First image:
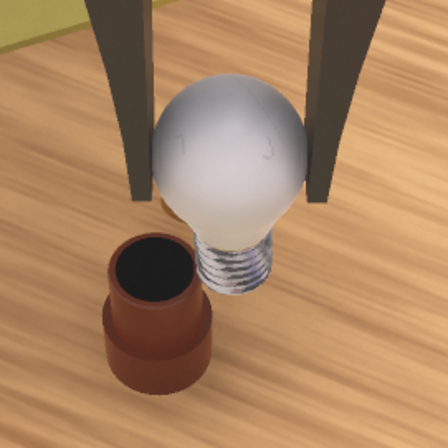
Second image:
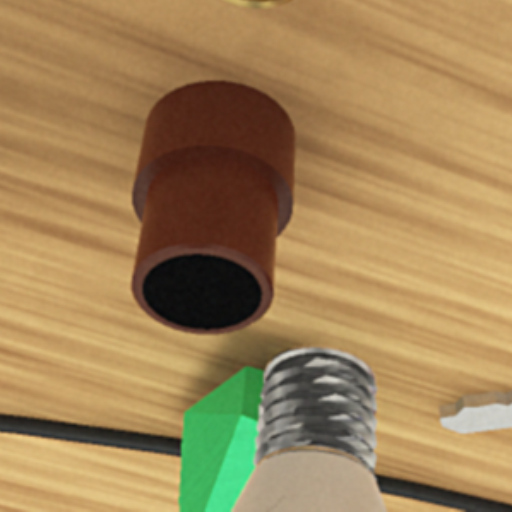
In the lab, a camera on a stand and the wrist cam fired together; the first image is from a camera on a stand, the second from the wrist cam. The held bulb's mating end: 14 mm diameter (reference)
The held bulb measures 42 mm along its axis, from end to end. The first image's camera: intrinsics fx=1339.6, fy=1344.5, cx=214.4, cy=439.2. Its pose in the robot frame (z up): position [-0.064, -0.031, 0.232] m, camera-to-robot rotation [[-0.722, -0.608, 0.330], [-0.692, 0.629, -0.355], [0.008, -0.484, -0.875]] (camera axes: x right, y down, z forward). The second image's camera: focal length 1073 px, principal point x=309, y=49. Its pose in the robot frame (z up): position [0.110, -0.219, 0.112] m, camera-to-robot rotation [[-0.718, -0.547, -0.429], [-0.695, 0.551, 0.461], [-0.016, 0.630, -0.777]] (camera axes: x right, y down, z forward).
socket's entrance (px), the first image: x=154, y=269
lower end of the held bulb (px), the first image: x=234, y=266
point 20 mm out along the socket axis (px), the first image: x=151, y=200
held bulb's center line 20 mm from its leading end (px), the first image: x=231, y=194
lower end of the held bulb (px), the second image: x=320, y=376
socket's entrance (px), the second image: x=202, y=293
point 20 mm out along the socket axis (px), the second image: x=185, y=440
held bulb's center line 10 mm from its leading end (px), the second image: x=315, y=452
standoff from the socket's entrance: 8.0 mm
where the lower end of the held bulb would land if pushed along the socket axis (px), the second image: x=320, y=321
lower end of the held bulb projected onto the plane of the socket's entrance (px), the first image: x=233, y=292
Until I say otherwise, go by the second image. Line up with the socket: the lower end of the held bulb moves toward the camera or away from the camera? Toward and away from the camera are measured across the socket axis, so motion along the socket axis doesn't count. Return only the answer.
toward
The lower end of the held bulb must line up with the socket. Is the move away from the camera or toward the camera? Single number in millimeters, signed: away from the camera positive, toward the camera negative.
-4.3
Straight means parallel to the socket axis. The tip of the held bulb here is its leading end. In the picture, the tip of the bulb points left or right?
right
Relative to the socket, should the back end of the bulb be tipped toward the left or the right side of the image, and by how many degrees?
Toward the right side, 3 degrees
